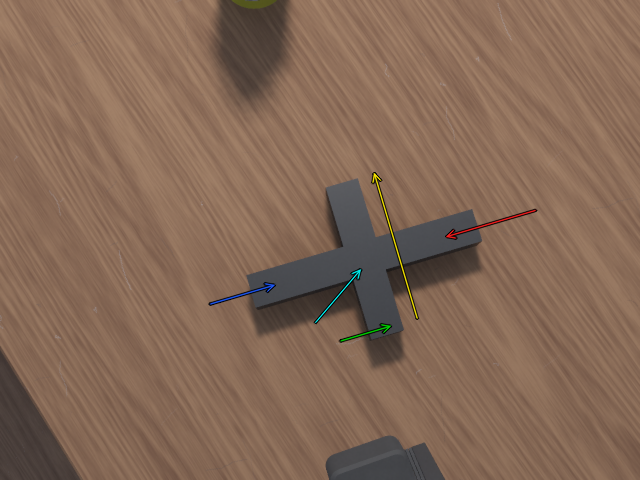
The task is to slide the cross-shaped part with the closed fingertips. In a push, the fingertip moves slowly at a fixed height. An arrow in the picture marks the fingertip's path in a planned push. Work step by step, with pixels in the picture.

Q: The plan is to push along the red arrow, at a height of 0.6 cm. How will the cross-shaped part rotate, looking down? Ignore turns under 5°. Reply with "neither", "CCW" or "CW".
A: Center of mass: (363, 260)
Path: (535, 210) to (446, 236)
The line of the push goes through the center of mass.
That leaves almost no lever to turn it.
Answer: neither
